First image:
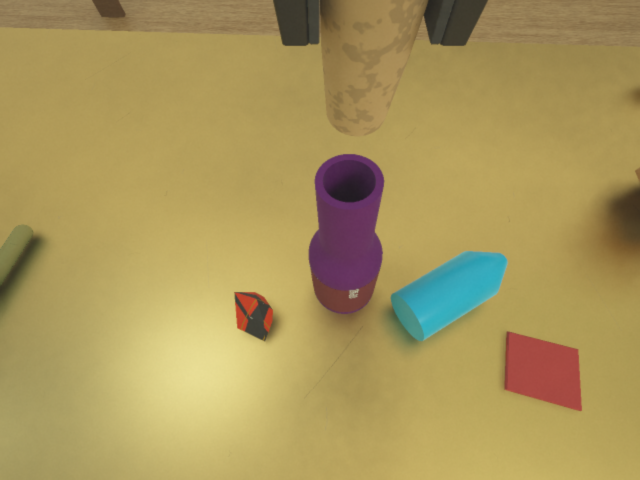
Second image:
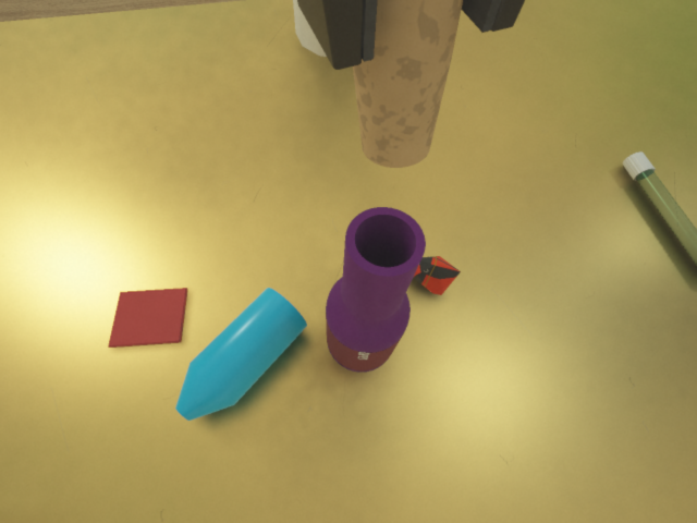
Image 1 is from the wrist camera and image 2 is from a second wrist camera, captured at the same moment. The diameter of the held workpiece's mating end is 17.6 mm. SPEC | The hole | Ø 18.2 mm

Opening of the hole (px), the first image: [349, 180]
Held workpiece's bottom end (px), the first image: [356, 111]
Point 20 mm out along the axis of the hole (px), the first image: [351, 137]
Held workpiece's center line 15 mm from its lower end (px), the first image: [363, 61]
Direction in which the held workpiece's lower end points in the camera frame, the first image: [0.00, 0.32, 0.95]
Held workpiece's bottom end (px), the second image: [395, 145]
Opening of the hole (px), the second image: [385, 239]
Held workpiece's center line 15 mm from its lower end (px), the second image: [399, 77]
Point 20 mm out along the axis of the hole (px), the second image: [396, 197]
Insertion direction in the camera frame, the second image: [-0.04, 0.47, 0.88]
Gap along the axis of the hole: 33.4 mm
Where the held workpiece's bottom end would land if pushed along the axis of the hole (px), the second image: [378, 228]
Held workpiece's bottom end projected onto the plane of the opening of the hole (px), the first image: [351, 190]
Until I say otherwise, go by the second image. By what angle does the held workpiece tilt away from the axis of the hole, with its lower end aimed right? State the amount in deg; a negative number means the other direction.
+7
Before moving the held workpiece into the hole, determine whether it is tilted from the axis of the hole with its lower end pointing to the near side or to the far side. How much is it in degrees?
Near side, 6°
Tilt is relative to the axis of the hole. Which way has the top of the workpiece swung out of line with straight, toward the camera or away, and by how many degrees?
Away from the camera, 6°
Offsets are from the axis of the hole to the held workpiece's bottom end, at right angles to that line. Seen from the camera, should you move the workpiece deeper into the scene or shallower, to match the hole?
Shallower
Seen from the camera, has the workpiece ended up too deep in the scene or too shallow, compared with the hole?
Too deep
